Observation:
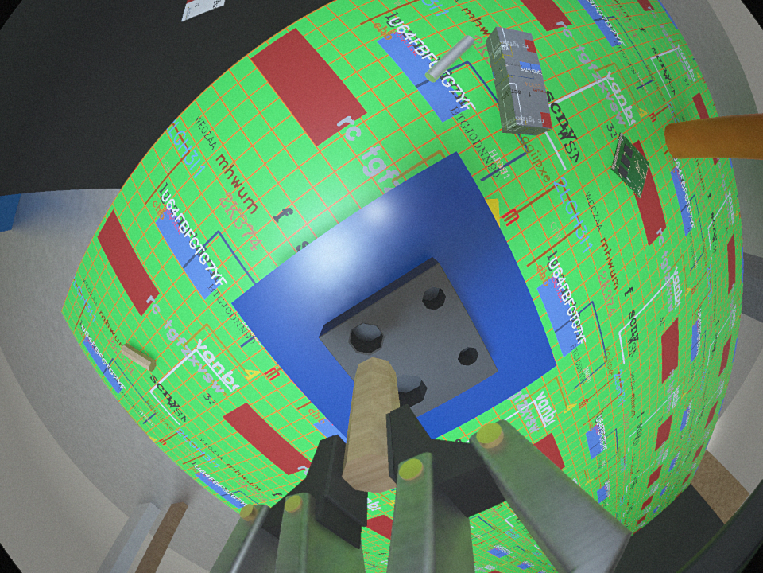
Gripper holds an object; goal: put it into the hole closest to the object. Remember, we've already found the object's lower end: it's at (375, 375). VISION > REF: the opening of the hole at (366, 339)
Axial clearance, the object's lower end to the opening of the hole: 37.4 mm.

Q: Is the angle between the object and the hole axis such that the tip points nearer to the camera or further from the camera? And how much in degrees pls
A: 2.6° further
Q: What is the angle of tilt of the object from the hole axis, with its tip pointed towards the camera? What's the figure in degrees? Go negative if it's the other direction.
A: -2.6
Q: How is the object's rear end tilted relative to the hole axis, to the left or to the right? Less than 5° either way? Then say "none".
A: none
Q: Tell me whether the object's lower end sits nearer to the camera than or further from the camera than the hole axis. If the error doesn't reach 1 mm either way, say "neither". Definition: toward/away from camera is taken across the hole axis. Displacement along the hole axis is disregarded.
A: nearer
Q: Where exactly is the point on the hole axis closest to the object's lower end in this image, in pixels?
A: (363, 380)
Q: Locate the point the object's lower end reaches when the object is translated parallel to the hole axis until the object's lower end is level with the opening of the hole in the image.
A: (375, 334)
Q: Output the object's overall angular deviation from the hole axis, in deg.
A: 2.6
